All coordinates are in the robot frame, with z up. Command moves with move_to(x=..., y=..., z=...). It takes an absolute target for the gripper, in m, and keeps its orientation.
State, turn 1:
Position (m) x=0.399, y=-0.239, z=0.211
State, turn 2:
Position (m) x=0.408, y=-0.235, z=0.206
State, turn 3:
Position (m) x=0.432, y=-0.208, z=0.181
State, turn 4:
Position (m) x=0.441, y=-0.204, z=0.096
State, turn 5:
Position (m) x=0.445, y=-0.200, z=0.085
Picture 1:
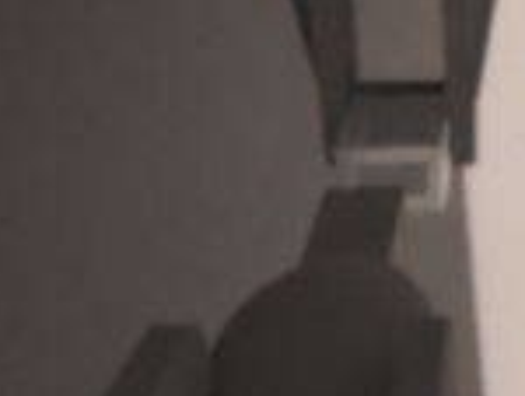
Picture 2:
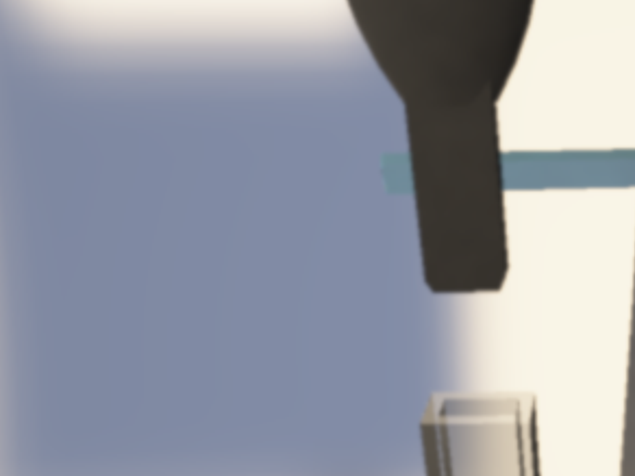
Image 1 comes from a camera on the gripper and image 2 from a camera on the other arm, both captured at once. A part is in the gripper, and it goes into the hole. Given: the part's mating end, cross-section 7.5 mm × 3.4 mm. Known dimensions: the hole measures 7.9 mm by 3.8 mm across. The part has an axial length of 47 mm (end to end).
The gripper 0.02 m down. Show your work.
Now at x=0.445, y=-0.200, z=0.085
Move by x=0.000, y=0.000, z=-0.020
x: 0.445 + 0.000 = 0.445
y: -0.200 + 0.000 = -0.200
z: 0.085 - 0.020 = 0.065
Answer: move_to(x=0.445, y=-0.200, z=0.065)
